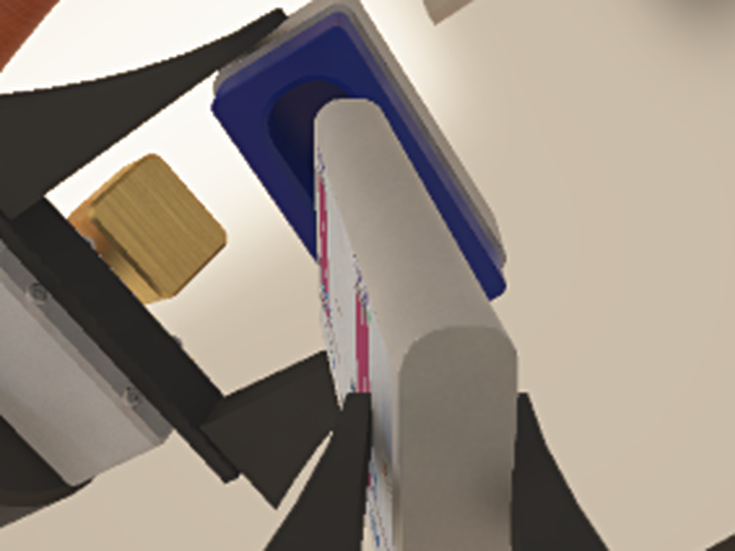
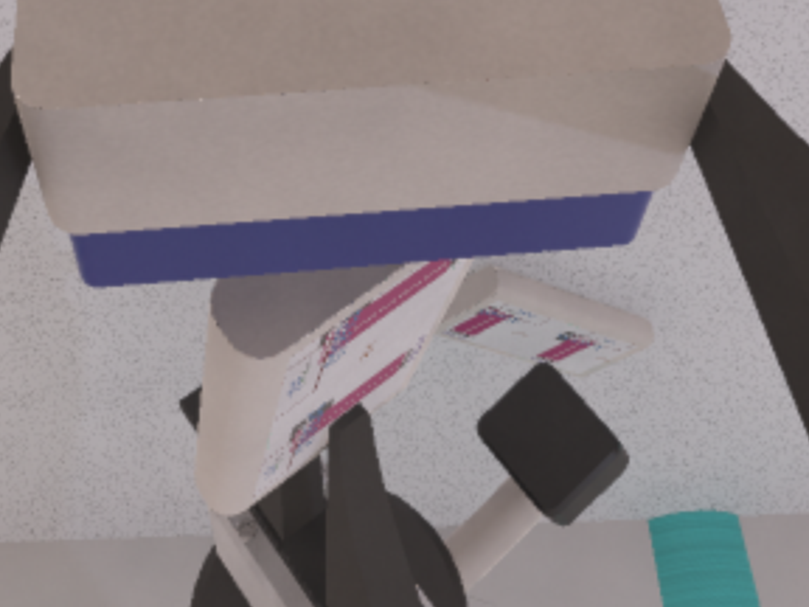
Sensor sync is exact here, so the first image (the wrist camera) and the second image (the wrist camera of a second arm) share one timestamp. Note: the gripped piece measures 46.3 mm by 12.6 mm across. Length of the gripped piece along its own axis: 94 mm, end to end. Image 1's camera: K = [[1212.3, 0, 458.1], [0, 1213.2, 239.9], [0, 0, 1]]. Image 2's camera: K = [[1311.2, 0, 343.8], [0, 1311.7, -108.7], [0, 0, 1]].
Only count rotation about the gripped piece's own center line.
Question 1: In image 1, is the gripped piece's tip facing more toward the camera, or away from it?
away
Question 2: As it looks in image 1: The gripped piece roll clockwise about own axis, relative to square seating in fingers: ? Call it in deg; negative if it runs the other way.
0
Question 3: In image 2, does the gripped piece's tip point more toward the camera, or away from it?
toward
